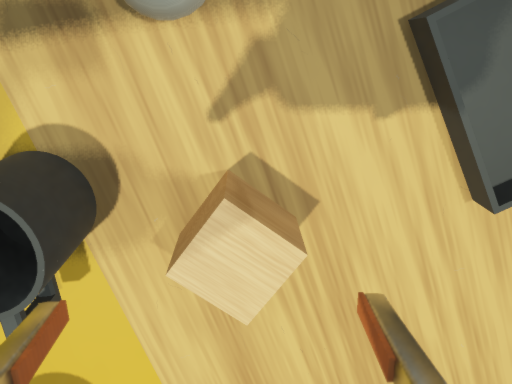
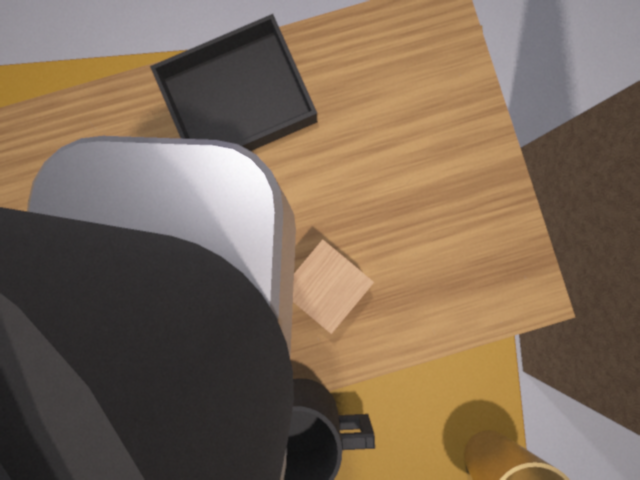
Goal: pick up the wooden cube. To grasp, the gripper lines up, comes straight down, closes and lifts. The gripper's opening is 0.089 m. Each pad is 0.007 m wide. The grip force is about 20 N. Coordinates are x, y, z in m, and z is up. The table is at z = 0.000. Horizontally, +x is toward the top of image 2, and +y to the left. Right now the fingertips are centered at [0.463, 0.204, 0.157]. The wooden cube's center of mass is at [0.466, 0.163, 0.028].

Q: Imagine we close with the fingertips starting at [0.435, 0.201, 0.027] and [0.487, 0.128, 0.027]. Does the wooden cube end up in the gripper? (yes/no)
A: yes
